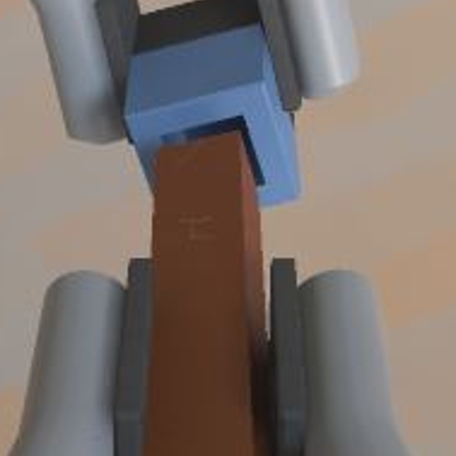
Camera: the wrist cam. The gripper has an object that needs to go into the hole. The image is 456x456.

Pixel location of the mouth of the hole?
(213,160)
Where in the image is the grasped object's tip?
(208,172)
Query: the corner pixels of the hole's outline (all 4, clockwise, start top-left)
(160,135), (243,114), (266,184), (184,205)
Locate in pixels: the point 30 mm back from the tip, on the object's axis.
(209,398)
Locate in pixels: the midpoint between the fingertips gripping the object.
(211,322)
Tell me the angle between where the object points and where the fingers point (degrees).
4°
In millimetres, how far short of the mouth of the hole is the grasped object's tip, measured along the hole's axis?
4.0 mm
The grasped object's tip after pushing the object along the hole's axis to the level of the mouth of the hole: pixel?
(208,150)
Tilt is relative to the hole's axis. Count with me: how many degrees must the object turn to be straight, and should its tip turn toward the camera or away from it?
4 degrees, away from the camera.
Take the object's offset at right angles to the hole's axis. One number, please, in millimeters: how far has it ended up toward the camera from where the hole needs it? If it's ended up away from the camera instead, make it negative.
+1.3 mm
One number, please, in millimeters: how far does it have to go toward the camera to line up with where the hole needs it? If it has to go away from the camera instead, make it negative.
-1.3 mm
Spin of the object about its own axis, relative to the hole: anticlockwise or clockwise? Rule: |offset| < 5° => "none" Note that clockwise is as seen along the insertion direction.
none
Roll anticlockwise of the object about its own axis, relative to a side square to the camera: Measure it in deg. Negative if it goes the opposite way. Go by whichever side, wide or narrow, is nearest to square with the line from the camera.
14
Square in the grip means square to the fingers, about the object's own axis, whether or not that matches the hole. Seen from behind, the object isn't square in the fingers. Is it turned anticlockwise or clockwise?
anticlockwise
